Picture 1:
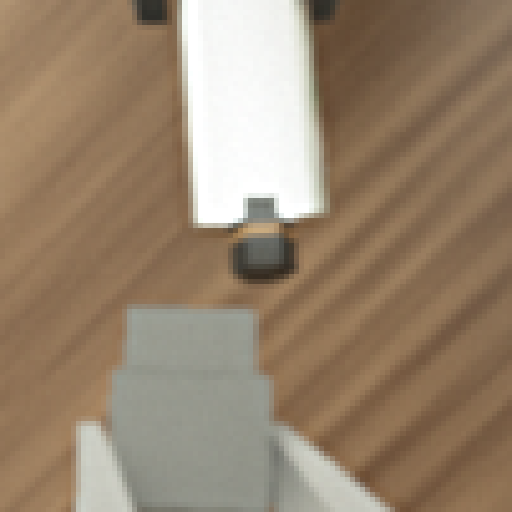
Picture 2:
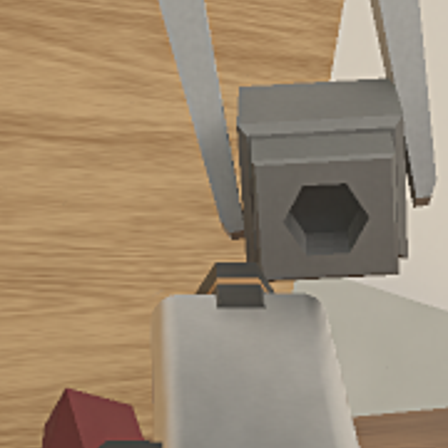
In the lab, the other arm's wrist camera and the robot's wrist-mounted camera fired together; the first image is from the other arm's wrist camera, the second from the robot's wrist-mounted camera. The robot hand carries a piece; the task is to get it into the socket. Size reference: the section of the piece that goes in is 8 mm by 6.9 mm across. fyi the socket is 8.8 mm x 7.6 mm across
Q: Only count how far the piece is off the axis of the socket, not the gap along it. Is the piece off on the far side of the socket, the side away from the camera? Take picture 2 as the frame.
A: Yes
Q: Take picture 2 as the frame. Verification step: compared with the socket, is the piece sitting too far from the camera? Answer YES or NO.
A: YES
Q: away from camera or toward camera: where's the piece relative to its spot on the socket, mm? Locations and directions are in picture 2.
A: away from camera, 4.7 mm
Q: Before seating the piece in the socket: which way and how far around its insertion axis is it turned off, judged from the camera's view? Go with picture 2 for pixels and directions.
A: clockwise 5°
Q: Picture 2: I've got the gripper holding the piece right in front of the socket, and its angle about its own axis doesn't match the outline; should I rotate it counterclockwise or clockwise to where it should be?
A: Rotate it 5° counterclockwise.
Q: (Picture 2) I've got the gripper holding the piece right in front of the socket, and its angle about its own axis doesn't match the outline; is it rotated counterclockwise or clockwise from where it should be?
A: It's rotated 5° clockwise from where it should be.
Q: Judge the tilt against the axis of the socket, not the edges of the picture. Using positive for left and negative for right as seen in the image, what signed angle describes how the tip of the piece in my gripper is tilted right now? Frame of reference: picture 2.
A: 4°
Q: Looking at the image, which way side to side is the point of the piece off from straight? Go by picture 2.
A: Left
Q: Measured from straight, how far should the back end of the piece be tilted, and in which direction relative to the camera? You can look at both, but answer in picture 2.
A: 3°, toward the camera
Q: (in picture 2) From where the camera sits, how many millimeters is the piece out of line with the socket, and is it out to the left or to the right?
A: 9.3 mm, to the left
